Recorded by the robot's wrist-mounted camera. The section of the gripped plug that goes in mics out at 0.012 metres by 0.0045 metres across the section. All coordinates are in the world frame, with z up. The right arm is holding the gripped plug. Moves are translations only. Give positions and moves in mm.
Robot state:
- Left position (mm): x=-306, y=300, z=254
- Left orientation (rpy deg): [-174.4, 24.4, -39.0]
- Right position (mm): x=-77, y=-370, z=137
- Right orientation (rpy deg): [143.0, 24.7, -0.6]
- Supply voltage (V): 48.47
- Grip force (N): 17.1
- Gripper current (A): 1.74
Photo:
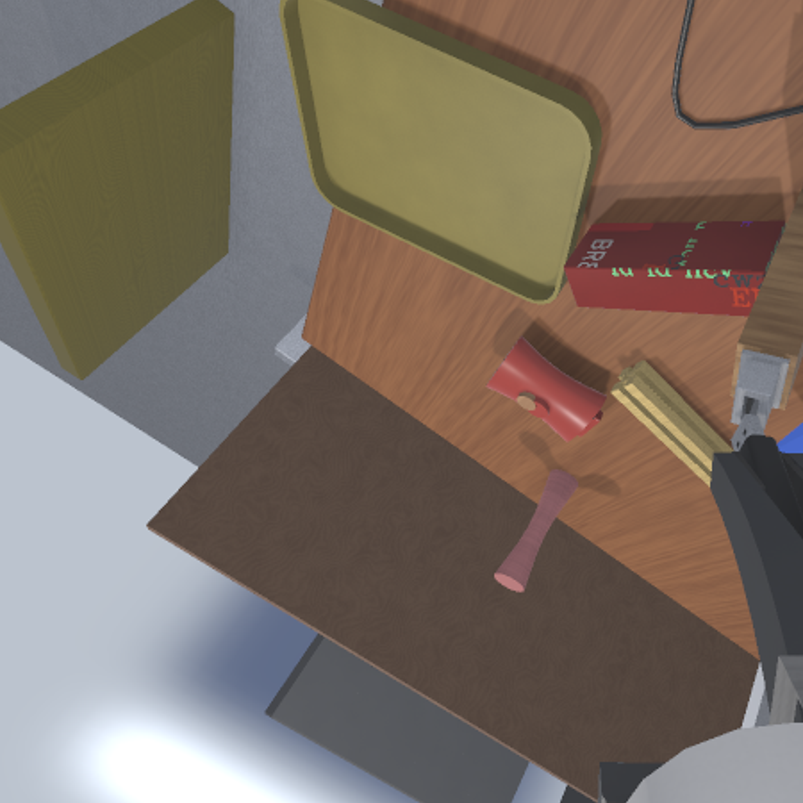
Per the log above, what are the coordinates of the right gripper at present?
x=-77, y=-370, z=137
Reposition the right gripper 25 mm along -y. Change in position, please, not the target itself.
x=0, y=-25, z=0
